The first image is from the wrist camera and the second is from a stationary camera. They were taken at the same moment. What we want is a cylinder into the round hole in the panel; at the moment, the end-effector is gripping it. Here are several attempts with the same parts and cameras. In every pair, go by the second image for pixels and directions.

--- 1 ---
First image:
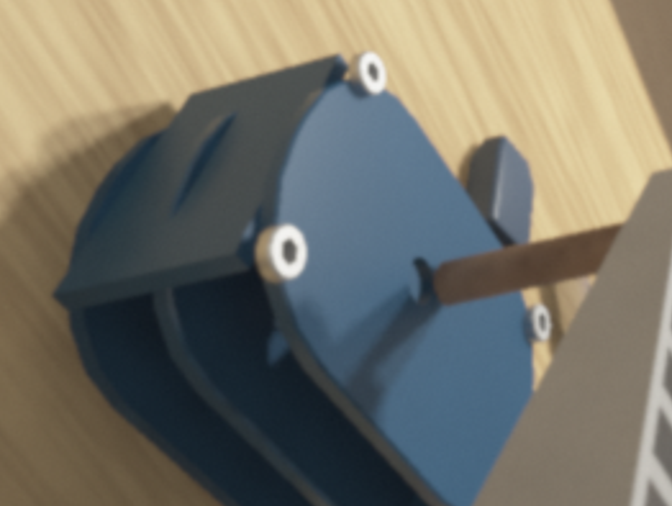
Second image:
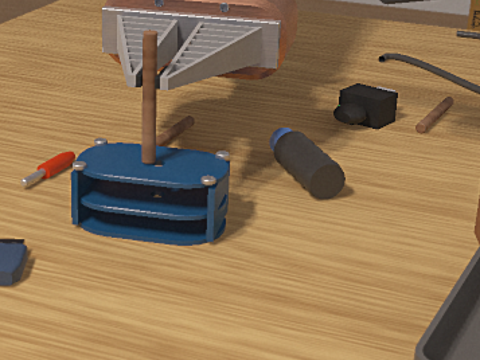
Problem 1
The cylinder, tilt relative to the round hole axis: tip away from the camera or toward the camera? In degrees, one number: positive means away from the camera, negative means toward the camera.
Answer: 0

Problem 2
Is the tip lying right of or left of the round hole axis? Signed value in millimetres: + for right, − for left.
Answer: -4.4

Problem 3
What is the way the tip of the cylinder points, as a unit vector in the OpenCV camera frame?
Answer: [-0.03, 0.92, 0.40]

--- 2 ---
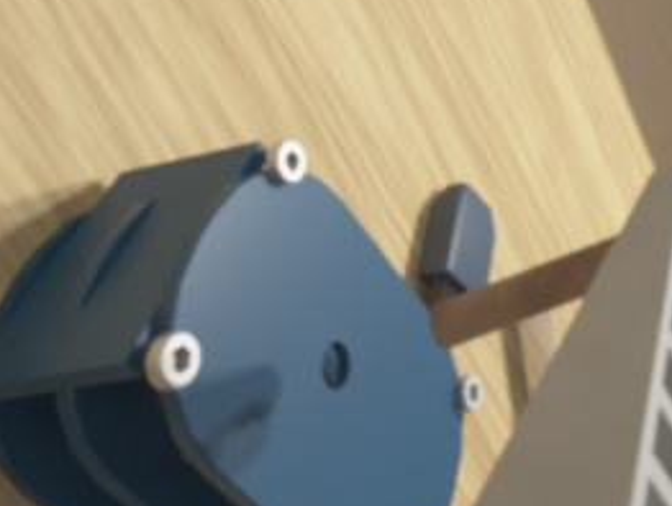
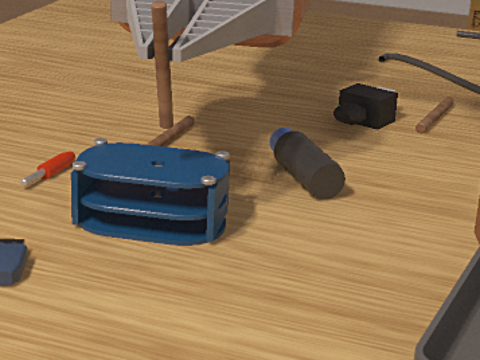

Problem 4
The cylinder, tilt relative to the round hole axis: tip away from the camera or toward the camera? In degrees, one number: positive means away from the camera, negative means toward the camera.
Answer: 14

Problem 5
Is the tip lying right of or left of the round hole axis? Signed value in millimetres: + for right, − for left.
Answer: 3.6

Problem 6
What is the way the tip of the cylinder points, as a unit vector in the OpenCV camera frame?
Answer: [0.05, 0.79, 0.61]
